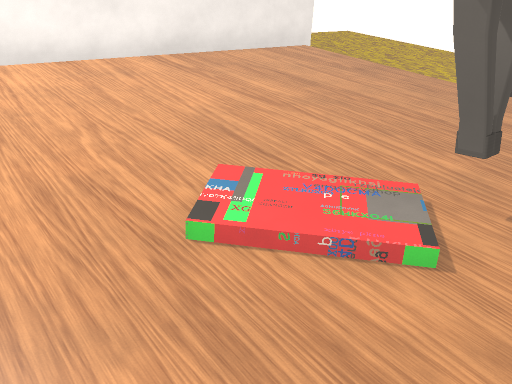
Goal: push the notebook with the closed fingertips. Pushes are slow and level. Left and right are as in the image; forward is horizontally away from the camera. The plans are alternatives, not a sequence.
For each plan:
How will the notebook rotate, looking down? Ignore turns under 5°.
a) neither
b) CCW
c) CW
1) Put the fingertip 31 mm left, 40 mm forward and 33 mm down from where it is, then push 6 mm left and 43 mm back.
c
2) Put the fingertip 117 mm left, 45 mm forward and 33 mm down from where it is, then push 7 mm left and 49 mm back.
b
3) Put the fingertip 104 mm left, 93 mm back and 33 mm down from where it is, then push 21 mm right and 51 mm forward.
b
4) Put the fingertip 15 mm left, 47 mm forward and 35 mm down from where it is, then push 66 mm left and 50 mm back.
c
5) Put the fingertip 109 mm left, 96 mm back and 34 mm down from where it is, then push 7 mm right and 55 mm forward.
a
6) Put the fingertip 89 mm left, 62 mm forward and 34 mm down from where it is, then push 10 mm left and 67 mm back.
a
